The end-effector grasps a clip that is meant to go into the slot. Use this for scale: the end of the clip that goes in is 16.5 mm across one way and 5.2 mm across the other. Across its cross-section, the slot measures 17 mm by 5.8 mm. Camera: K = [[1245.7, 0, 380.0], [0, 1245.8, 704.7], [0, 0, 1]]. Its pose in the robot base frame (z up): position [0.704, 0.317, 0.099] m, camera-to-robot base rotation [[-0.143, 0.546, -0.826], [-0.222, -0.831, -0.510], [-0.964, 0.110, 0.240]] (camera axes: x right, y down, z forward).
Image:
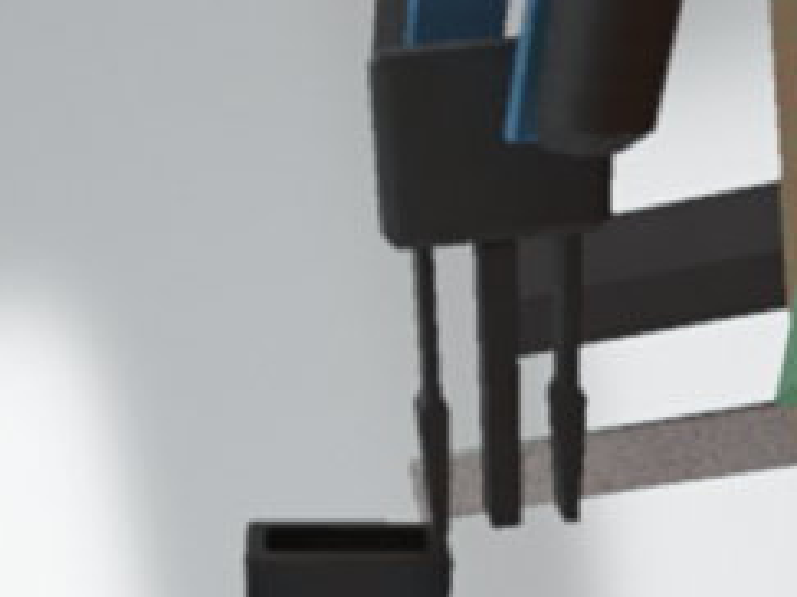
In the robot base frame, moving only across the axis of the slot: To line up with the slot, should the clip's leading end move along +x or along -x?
+x
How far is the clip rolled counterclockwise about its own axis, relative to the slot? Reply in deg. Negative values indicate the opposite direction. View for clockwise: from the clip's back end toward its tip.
+2.0
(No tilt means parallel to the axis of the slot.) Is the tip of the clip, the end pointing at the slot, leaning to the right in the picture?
Yes
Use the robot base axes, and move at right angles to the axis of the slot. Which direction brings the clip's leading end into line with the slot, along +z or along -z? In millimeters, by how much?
15.0 mm +z
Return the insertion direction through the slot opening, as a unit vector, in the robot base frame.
[0.00, -0.97, 0.26]
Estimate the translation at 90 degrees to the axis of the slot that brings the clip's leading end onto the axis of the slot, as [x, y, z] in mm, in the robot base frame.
[2.9, 4.0, 15.0]
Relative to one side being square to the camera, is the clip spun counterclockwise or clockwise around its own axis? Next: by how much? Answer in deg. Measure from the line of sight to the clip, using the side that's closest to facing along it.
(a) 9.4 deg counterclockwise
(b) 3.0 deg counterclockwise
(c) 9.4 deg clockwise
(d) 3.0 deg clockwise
a
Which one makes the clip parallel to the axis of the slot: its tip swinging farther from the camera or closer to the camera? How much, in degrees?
1.0 deg farther
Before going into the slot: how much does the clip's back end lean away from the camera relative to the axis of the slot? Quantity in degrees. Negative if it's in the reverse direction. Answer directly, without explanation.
+1.0
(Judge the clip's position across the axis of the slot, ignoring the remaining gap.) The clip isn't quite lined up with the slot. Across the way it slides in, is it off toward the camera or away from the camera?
away
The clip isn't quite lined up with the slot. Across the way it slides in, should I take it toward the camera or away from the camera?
toward
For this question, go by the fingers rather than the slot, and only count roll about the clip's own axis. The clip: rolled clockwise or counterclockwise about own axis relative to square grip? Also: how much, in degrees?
28.2 deg clockwise
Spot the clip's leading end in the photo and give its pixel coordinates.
(502, 519)
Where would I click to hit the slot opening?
(347, 539)
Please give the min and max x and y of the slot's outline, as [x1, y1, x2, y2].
[263, 527, 432, 552]
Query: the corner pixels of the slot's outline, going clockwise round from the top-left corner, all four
(264, 527), (427, 527), (432, 552), (263, 552)
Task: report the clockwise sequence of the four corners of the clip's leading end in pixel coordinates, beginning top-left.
(427, 517), (569, 502), (580, 522), (434, 538)
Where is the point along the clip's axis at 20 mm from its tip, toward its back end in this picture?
(497, 322)
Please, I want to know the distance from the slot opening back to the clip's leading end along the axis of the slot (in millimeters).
2.4
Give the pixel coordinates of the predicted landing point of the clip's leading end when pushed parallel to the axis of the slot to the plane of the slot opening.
(500, 541)
